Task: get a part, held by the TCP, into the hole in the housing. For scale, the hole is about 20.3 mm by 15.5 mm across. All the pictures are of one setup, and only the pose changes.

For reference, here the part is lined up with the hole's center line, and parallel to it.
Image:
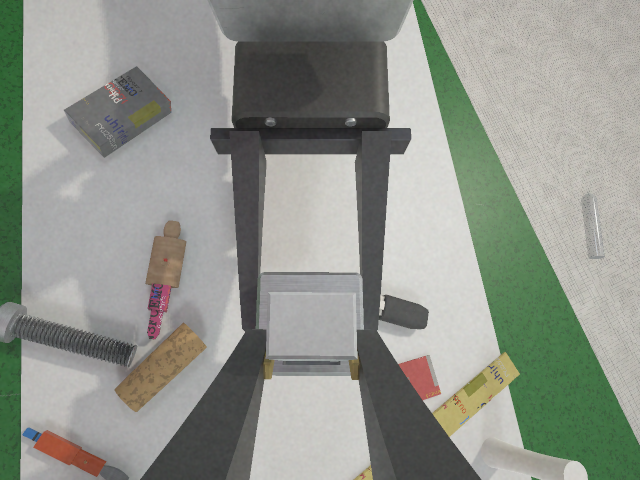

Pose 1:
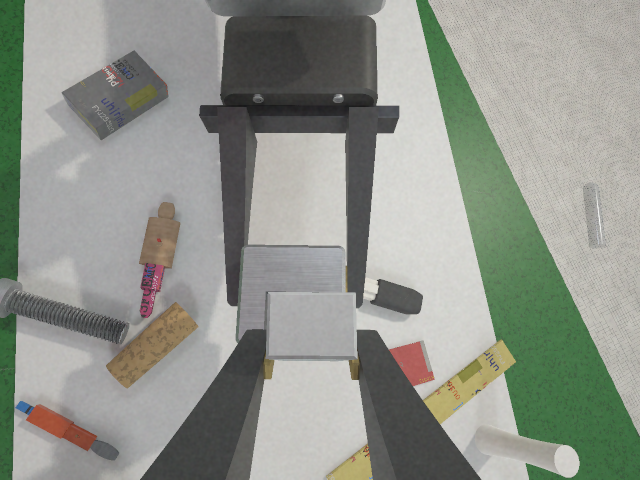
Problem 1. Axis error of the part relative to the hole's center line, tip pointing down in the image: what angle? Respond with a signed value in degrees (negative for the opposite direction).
0
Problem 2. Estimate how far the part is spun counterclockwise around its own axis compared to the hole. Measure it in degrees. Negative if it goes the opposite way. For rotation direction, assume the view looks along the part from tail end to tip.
1
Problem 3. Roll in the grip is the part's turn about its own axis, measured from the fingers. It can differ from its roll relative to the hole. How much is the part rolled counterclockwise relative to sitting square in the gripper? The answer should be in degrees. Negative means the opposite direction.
0
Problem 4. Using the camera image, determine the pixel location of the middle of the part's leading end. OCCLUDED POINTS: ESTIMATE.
(311, 341)
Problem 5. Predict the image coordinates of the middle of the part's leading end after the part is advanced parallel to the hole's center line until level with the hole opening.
(311, 341)

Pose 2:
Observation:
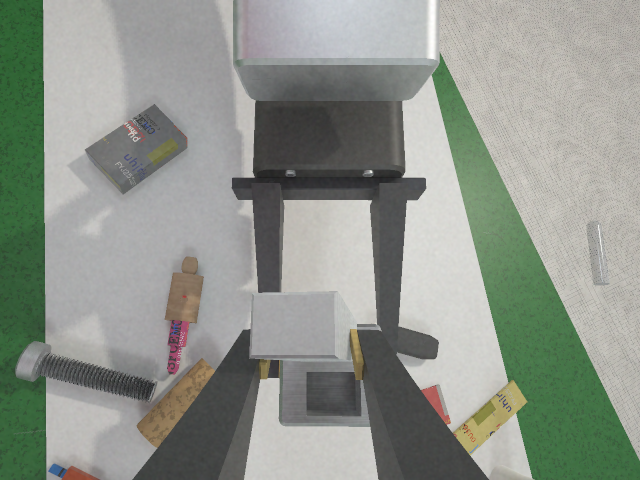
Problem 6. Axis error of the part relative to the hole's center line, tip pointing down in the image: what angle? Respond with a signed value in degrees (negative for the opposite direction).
0
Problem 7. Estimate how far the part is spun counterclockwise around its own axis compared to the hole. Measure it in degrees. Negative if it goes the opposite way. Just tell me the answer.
0
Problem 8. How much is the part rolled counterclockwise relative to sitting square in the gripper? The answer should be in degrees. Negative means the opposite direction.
0
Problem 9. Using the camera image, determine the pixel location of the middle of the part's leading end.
(331, 341)
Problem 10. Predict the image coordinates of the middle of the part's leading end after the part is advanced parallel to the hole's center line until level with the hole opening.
(329, 344)

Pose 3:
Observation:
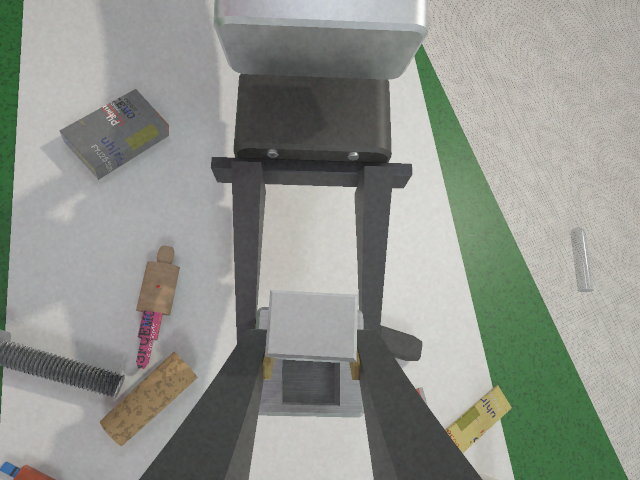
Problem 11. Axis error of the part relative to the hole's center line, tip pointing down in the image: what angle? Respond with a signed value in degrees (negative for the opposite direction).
-2
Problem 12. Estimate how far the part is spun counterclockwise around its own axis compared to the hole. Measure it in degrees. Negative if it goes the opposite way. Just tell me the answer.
-2
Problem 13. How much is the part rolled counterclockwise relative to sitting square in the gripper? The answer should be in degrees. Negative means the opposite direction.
-3
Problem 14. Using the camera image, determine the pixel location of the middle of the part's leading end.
(311, 341)
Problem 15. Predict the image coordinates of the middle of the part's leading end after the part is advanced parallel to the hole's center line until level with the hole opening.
(311, 343)

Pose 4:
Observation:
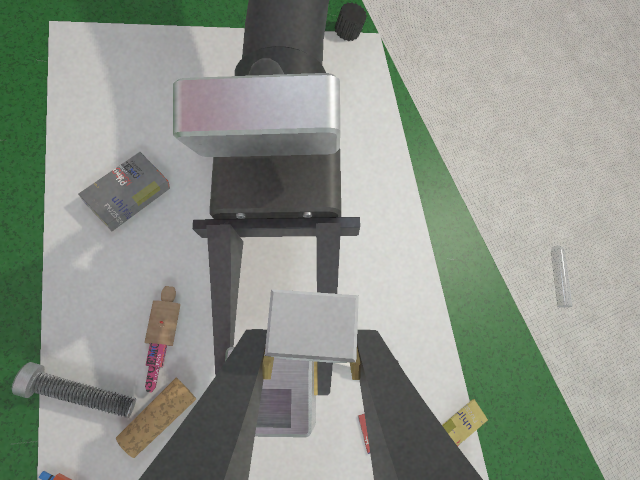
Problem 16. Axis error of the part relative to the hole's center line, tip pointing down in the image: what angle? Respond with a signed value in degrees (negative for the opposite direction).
-3
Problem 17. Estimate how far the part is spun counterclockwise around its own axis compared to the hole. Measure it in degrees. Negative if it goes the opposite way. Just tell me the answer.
-4
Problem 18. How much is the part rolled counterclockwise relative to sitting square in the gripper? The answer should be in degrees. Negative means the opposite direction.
-4
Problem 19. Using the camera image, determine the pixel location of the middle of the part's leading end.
(312, 341)
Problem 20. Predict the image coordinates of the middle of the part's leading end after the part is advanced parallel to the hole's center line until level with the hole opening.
(317, 351)

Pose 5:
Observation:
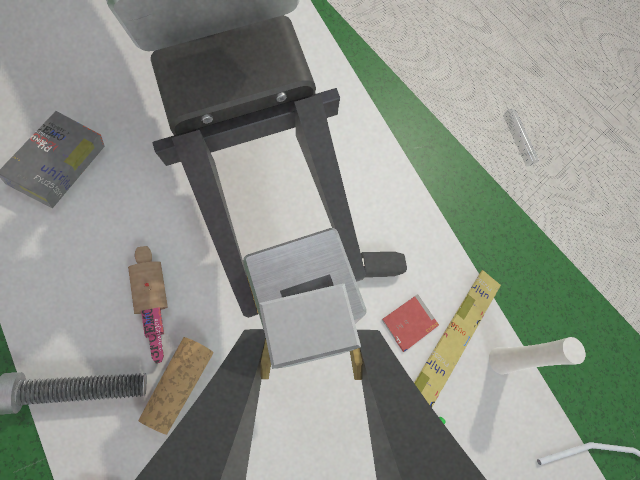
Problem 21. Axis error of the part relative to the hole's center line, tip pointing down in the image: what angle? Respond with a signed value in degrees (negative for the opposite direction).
0
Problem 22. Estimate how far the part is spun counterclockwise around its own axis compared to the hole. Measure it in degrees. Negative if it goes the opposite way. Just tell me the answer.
-5
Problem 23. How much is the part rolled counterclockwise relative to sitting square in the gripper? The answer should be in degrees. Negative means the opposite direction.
13
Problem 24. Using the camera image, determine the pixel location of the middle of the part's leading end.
(310, 341)
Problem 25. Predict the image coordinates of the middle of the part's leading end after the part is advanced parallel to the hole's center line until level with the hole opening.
(310, 342)

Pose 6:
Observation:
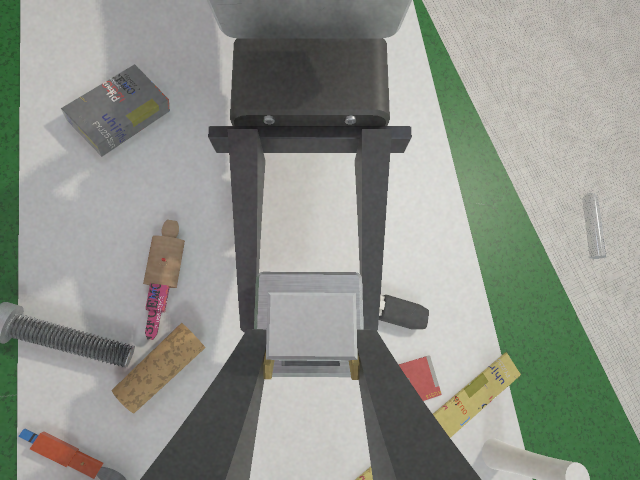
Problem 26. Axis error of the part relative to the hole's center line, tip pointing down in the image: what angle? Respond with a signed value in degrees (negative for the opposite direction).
0
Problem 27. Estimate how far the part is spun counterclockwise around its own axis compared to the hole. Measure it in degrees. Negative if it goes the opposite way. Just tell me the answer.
0
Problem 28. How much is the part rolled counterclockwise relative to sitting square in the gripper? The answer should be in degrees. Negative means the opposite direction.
0
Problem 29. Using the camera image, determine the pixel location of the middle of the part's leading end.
(311, 341)
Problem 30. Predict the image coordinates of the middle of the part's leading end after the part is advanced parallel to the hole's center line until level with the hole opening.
(311, 341)

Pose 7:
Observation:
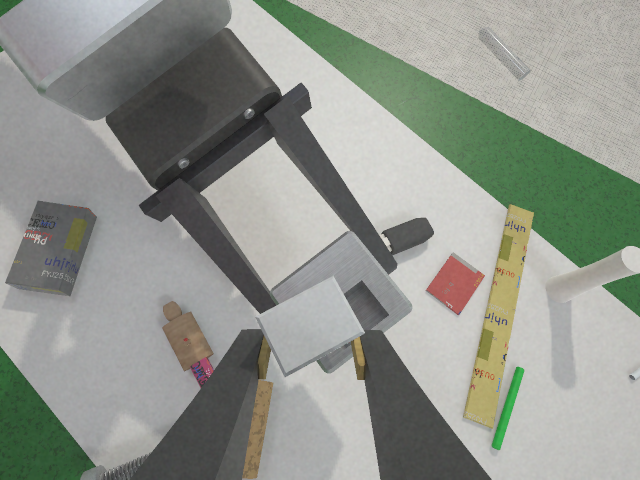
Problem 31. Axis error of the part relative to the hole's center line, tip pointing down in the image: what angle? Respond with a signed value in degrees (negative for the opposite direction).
4
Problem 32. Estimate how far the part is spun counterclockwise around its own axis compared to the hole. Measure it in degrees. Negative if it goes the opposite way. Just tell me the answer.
-9
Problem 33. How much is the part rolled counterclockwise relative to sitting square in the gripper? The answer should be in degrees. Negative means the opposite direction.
28
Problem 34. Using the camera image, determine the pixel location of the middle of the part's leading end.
(310, 341)
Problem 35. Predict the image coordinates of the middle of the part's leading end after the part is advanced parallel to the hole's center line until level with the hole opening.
(312, 340)
